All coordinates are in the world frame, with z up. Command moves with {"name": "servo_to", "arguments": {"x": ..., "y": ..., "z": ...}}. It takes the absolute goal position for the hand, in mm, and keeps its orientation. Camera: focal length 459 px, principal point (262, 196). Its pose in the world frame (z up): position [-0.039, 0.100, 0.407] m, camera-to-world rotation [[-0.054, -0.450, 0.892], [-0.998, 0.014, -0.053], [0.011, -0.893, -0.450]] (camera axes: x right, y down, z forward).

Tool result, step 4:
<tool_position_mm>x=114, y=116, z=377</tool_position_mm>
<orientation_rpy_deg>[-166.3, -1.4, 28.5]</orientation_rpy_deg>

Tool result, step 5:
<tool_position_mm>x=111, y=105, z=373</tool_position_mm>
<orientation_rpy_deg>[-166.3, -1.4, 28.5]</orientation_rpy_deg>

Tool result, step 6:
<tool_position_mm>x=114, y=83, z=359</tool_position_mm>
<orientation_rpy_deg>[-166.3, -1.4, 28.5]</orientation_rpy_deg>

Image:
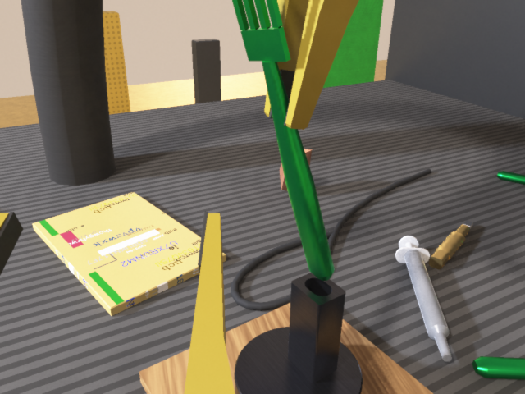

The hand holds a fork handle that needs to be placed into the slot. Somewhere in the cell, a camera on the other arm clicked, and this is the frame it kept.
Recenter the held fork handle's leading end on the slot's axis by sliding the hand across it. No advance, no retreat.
{"name": "servo_to", "arguments": {"x": 113, "y": 85, "z": 359}}
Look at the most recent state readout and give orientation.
[-166.3, -1.4, 28.5]
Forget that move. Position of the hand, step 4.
x=114, y=116, z=377
